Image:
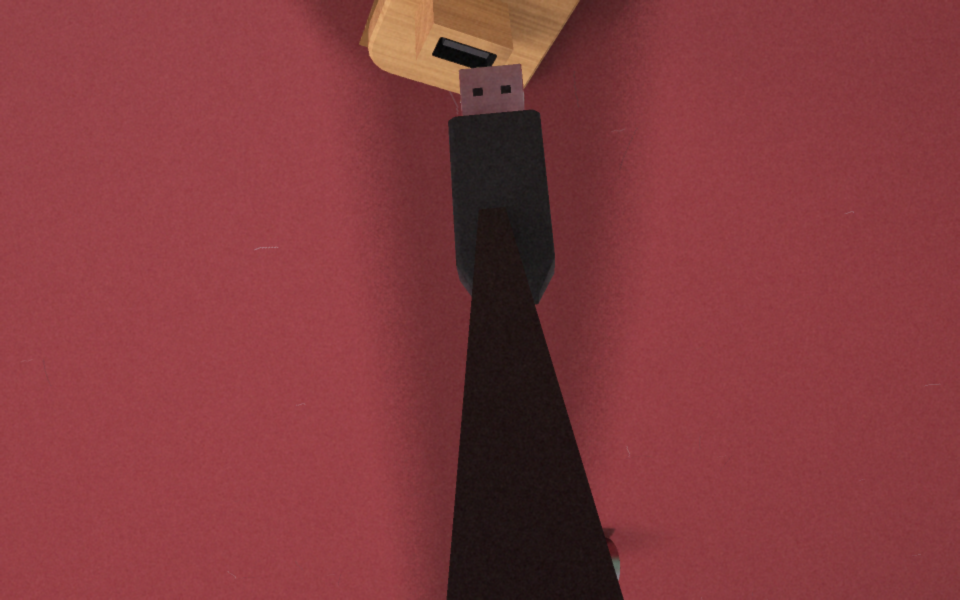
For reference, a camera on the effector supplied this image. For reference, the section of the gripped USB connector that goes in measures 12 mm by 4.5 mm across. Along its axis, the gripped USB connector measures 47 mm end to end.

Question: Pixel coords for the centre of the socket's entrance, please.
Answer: (464,55)
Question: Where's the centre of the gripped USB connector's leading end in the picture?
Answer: (490,72)
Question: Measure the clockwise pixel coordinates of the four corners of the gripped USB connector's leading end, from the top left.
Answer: (458,68), (521,62), (521,77), (460,82)
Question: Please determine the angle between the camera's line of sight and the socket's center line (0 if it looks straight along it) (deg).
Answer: 40°
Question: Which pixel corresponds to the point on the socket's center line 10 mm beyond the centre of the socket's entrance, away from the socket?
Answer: (467,89)
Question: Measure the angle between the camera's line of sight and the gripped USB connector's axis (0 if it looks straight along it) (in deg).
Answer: 53°
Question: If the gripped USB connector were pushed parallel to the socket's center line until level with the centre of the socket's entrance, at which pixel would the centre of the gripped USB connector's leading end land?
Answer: (487,45)
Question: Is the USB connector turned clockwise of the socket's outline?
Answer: No.
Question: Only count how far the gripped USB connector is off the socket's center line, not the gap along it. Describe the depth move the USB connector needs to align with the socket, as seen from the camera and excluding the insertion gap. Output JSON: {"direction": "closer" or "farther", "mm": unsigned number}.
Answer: {"direction": "farther", "mm": 1.8}
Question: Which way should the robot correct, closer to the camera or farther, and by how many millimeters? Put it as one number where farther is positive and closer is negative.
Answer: +1.8 mm
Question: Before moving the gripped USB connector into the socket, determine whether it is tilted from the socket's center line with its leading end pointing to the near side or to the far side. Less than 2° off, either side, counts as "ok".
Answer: near side
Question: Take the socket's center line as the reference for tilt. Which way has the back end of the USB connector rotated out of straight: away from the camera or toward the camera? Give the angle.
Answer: Away from the camera, 12°
